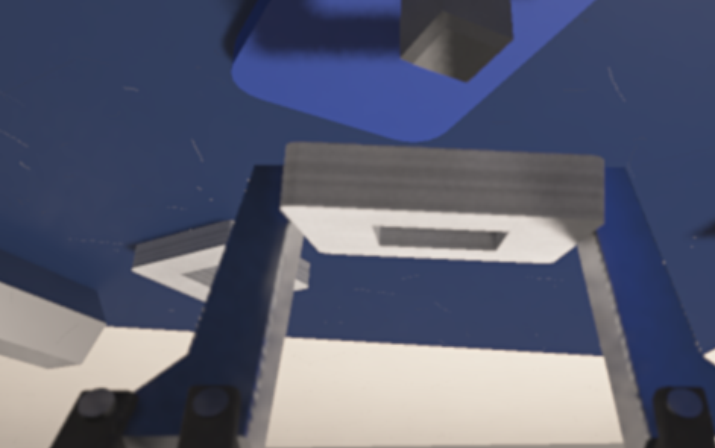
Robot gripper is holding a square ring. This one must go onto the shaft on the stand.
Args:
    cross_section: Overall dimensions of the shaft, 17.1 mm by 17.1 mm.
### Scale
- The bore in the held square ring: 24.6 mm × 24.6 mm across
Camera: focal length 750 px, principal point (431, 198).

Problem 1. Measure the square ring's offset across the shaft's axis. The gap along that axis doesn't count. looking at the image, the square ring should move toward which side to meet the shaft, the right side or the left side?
the right side
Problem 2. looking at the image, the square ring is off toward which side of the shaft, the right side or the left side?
the left side
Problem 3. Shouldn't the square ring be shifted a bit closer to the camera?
Yes
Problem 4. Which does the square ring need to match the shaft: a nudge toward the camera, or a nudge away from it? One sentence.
It needs a nudge toward the camera.
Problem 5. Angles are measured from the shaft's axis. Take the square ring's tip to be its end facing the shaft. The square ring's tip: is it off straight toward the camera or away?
Toward, by 15.0°.
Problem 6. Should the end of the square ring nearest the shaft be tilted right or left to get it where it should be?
left
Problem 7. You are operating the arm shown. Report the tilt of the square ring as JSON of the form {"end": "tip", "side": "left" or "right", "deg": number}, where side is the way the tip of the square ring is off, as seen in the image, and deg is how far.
{"end": "tip", "side": "right", "deg": 3.5}
